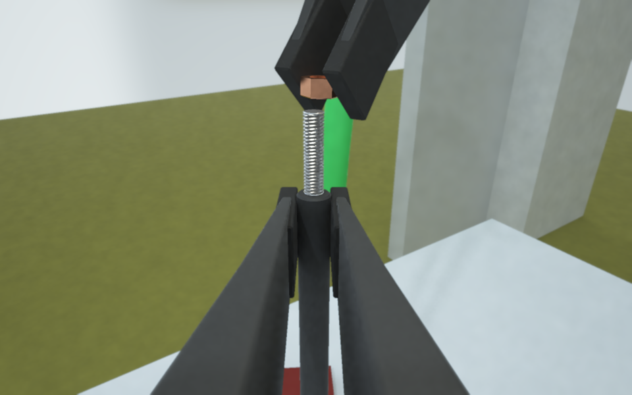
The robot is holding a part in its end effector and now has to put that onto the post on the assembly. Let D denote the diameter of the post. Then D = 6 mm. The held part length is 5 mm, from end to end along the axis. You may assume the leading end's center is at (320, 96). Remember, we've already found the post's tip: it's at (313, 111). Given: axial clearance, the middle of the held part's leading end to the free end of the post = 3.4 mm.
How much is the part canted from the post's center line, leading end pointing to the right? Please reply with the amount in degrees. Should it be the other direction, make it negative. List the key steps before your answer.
Leading end at (320, 96)
10 mm back along its center line: (321, 57)
If it were straight, that would be at (321, 57)
The difference has a component of 0.9 px to the right
At about 3.79 px/mm, that's 0.9 / 3.79 = 0.2 mm
Its rear end leans asin(0.2 / 10) = 1° that way, so its leading end points to the left
=> -1
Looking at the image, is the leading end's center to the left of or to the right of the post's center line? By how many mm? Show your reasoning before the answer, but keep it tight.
Leading end at (320, 96), post at (313, 111)
Gap along the axis ≈ 3.4 mm
Pushed straight on, it lands at (320, 109)
Its miss has a component of 7.1 px to the right
Scale that way ≈ 3.67 px/mm
Offset = 7.1 / 3.67 = 1.9 mm
=> 1.9 mm right
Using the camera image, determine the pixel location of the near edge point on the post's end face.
(313, 113)
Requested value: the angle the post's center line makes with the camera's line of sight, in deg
79
